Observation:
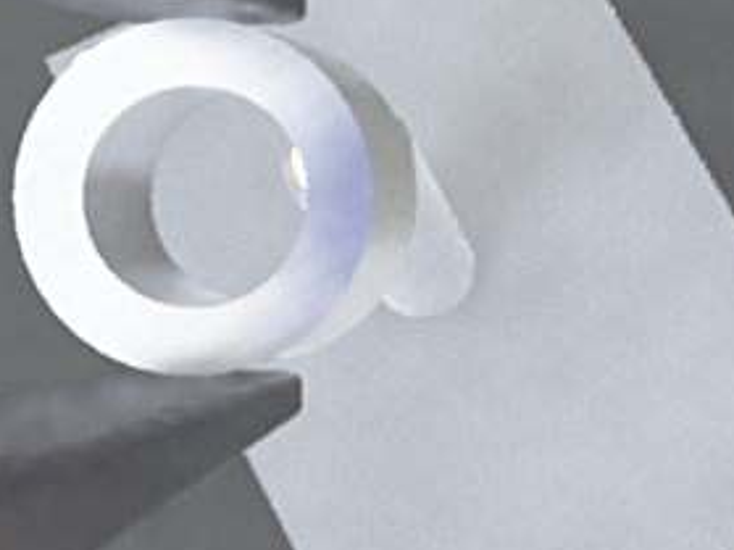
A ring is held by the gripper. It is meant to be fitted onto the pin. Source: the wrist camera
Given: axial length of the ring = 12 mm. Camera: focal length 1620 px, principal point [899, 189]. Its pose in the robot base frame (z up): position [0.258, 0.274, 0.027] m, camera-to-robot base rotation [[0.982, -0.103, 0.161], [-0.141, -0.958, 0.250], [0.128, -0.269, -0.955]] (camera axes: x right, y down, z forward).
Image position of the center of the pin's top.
[345, 154]
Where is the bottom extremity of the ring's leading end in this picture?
[254, 360]
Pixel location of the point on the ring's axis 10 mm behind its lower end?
[204, 196]
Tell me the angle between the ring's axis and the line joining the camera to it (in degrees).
22°
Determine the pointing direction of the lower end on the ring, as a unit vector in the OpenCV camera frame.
[0.00, 0.01, 1.00]
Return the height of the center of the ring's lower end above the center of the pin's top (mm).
43 mm
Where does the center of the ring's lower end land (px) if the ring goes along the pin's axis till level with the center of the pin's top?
[353, 300]
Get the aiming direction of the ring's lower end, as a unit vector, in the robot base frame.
[0.16, 0.24, -0.96]
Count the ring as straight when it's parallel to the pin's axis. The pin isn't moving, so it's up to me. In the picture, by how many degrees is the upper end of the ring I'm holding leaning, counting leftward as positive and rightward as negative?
7°
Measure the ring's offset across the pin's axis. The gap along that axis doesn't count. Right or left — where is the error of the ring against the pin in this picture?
Right
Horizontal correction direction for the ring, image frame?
left
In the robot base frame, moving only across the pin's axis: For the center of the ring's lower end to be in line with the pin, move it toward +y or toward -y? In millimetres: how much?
+y, 17 mm
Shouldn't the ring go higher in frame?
Yes
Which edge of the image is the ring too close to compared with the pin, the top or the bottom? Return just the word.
bottom
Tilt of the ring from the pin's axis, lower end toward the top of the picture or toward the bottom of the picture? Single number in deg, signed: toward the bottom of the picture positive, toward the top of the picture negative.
-15
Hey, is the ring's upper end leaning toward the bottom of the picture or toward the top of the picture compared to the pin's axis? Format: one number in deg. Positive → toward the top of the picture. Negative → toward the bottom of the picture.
-15
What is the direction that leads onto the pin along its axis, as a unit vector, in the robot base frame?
[0.00, 0.00, -1.00]
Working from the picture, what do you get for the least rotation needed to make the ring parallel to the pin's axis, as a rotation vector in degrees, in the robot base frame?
[-14, 9, 0]
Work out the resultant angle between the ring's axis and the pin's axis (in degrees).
17°
